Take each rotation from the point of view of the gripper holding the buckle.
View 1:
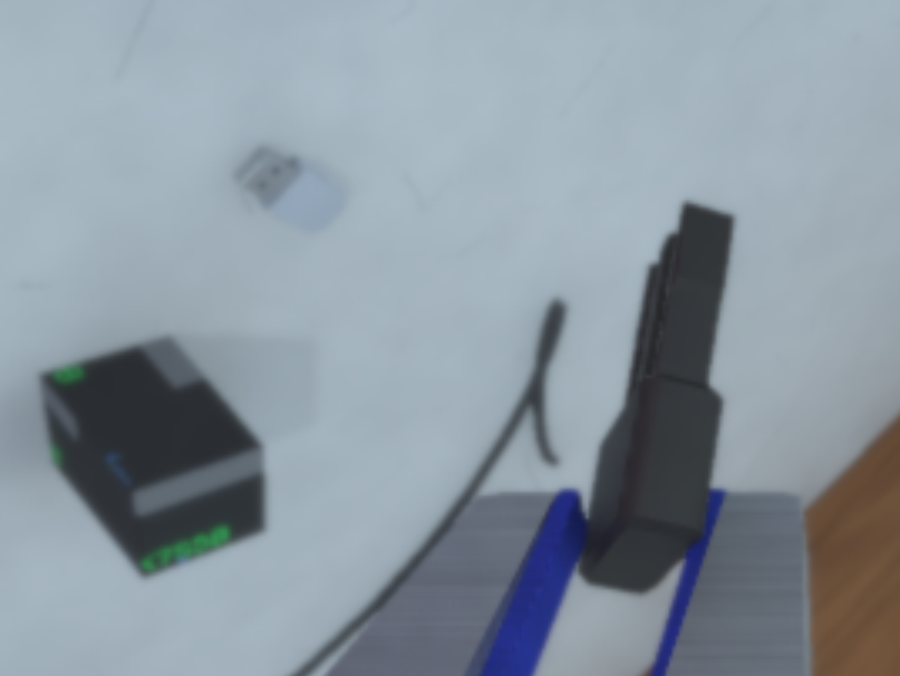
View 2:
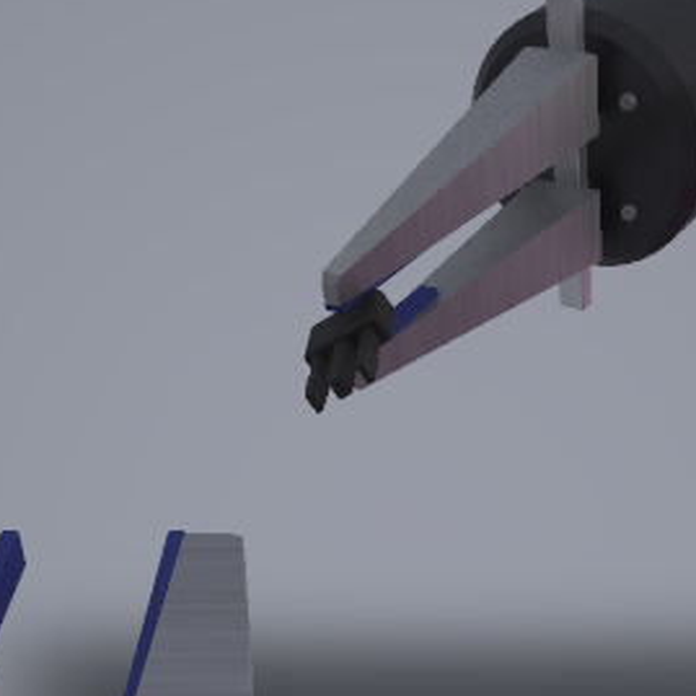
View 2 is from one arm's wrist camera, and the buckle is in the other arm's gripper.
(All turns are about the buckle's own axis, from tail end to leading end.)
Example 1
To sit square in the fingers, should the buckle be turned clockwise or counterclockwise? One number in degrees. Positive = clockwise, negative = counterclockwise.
-26.6
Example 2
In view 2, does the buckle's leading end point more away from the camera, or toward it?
Toward
